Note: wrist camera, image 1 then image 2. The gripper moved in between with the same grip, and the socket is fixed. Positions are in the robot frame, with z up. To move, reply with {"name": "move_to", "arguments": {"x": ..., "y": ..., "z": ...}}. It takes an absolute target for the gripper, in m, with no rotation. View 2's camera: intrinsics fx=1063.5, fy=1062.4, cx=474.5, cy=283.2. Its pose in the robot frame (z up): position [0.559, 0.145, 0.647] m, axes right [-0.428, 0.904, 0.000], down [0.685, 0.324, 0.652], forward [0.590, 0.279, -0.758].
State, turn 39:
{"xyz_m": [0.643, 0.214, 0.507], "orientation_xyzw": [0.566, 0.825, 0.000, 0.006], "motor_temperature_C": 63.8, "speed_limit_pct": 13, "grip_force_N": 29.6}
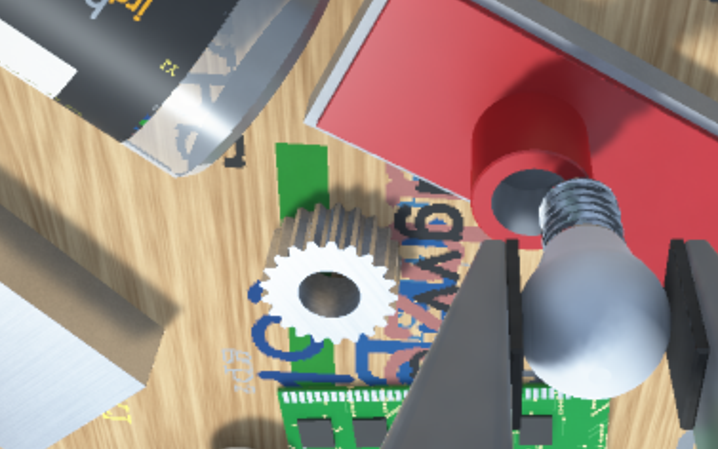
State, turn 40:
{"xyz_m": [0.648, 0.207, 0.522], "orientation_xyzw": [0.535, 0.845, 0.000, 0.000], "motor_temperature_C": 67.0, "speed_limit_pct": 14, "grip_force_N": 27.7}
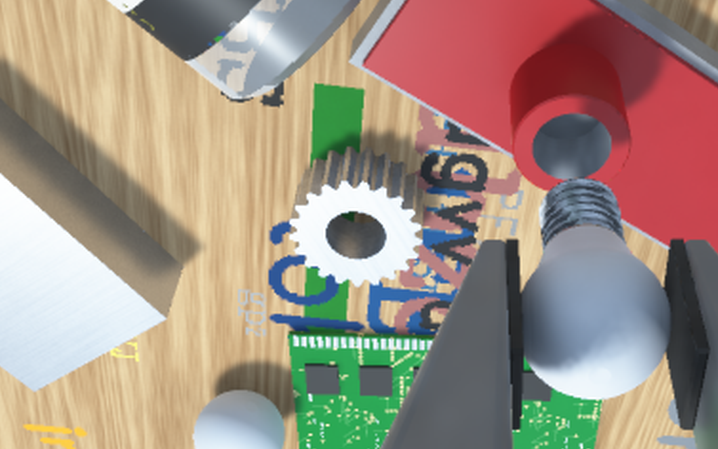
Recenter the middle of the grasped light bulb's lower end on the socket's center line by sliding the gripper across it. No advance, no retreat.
{"name": "move_to", "arguments": {"x": 0.648, "y": 0.207, "z": 0.522}}

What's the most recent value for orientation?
[0.535, 0.845, 0.000, 0.000]
